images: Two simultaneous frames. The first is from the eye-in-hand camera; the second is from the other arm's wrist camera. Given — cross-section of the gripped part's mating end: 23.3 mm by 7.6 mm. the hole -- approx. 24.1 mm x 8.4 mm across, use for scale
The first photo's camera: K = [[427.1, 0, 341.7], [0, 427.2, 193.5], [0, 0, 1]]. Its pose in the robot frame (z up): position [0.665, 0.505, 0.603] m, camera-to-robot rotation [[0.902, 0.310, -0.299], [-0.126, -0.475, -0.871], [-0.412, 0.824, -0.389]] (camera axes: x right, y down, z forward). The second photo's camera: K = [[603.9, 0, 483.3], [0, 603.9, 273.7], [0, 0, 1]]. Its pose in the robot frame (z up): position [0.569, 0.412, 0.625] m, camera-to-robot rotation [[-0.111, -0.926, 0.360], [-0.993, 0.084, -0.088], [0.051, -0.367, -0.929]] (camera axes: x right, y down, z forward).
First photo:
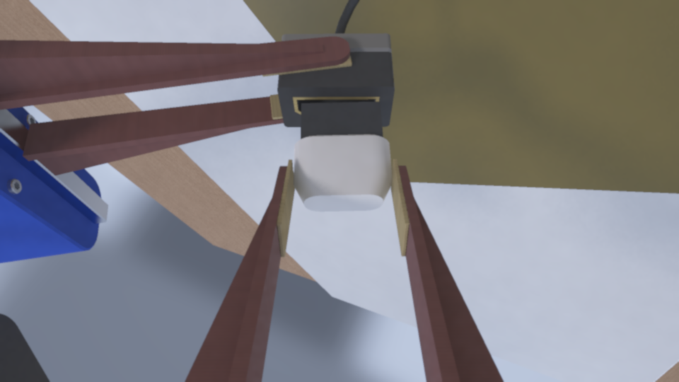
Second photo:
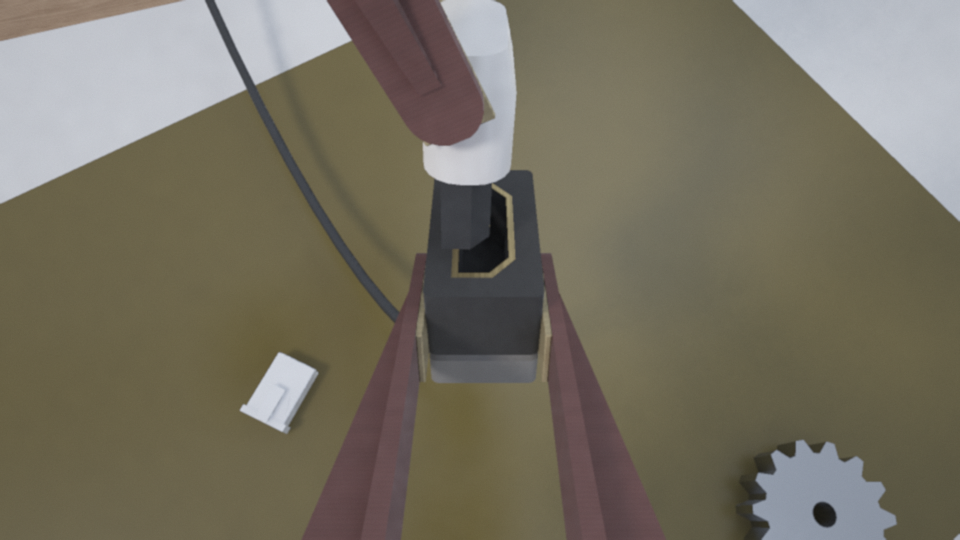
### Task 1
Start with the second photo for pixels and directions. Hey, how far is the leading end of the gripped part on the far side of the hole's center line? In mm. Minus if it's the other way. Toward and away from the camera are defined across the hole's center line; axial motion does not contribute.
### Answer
1.5
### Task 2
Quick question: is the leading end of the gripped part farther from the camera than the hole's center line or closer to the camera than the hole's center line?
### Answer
Farther
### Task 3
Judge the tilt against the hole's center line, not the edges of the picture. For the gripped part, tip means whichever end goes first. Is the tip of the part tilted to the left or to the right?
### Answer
The tip is tilted to the left.
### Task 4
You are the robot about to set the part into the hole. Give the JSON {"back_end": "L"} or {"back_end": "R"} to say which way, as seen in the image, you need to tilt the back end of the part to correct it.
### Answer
{"back_end": "L"}
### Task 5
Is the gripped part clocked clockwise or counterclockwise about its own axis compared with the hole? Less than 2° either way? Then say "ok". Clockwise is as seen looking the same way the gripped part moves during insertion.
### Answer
ok
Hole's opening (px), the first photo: (336, 108)
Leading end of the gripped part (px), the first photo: (340, 109)
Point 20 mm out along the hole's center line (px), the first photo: (336, 162)
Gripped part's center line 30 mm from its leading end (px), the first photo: (343, 199)
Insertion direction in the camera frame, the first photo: [0.00, -0.88, 0.48]
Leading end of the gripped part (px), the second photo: (466, 206)
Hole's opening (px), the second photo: (483, 225)
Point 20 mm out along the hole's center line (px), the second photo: (483, 124)
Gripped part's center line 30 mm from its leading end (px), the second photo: (470, 33)
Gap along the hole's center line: 3.1 mm
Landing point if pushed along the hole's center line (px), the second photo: (467, 220)
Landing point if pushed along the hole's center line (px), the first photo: (340, 102)
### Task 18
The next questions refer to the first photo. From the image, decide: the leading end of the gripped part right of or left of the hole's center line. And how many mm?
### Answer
Right, 1.4 mm
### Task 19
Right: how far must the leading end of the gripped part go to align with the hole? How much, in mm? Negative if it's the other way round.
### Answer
-1.4
